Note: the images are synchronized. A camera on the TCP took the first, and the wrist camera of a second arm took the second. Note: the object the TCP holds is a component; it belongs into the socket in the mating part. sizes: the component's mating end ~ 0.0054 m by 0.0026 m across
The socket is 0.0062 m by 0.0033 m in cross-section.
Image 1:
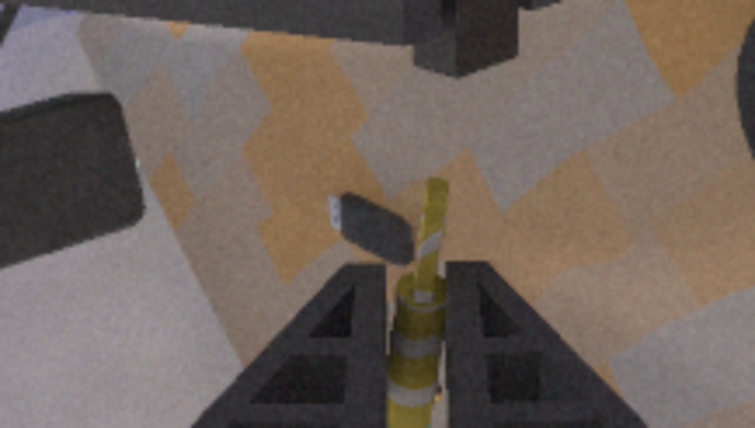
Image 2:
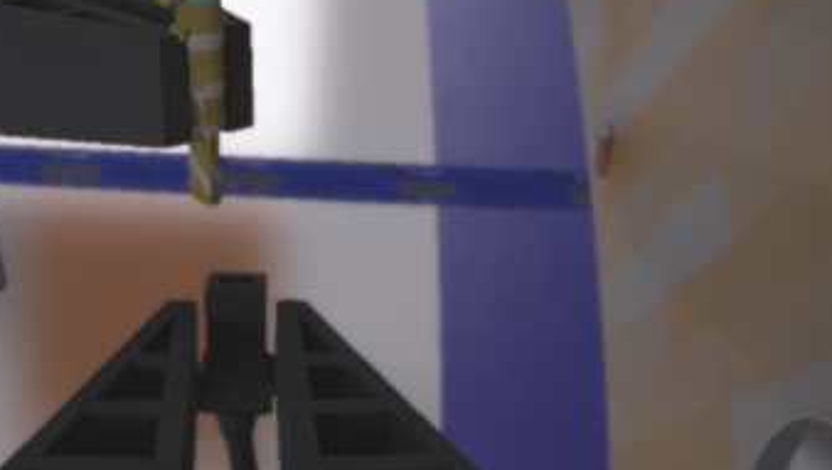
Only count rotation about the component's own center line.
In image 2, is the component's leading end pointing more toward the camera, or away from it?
away
